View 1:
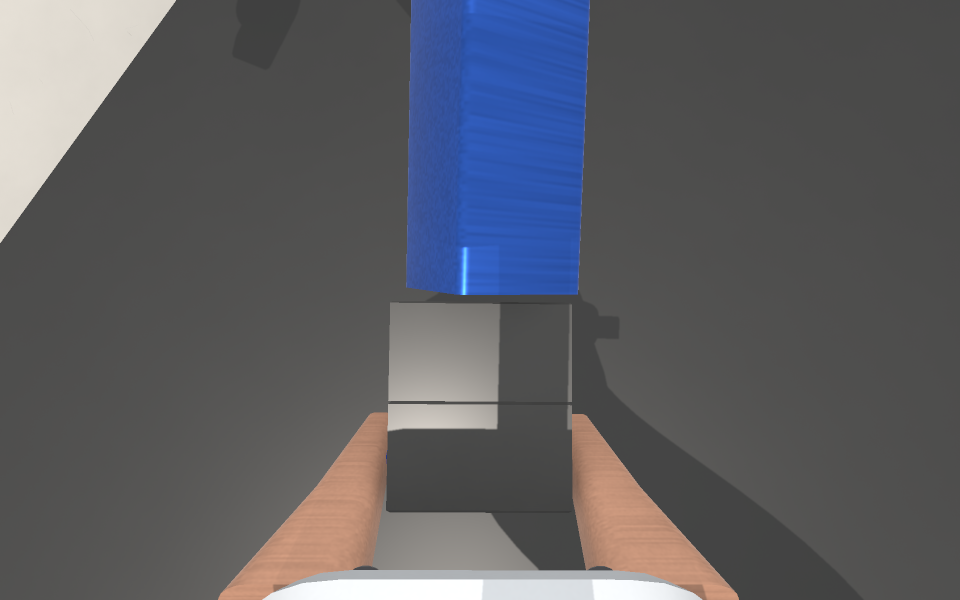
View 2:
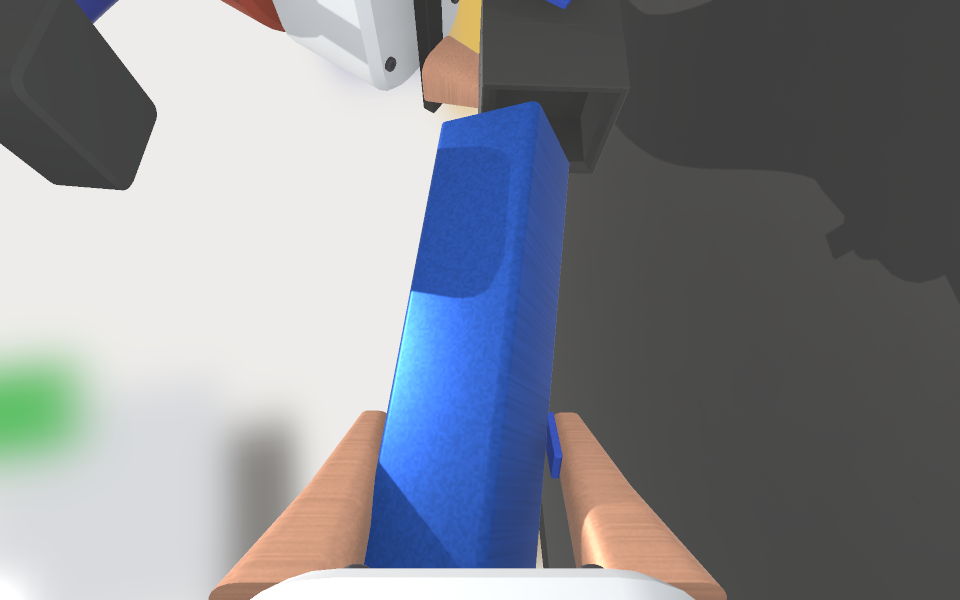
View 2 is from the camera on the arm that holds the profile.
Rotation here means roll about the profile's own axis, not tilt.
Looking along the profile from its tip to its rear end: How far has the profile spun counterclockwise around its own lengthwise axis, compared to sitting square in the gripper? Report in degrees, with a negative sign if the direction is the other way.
-28
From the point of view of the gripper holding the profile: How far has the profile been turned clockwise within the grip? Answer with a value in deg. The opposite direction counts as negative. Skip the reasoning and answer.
-28
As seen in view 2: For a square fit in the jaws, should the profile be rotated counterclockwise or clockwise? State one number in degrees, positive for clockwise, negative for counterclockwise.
28
